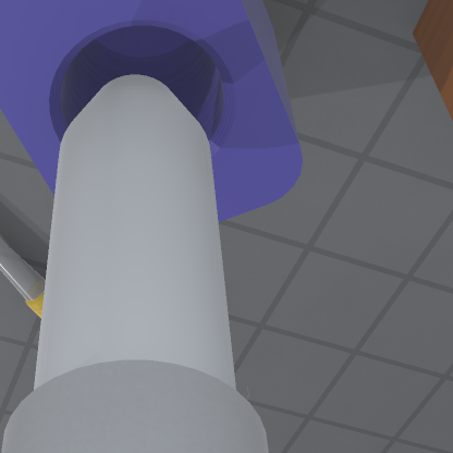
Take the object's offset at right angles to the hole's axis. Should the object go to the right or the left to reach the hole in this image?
The right
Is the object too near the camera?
No
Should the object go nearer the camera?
Yes
